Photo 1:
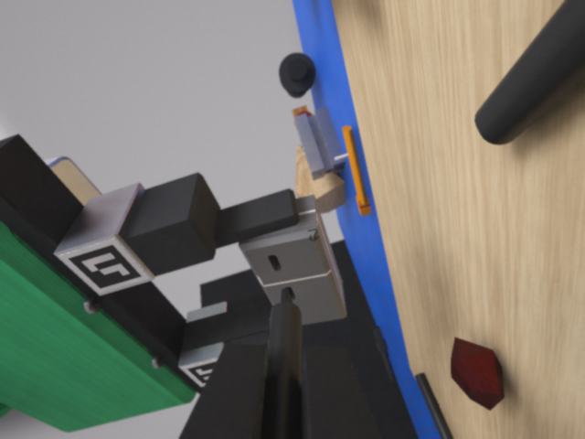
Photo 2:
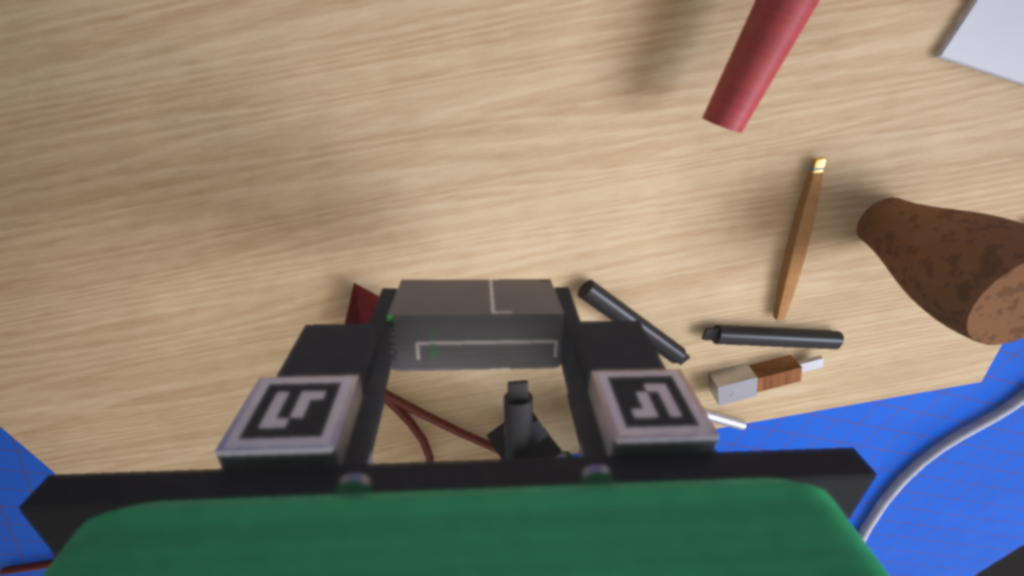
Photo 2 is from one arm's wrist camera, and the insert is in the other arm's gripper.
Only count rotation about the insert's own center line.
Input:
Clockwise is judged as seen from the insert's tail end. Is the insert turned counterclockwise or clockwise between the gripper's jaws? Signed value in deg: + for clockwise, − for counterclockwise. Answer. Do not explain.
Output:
-16
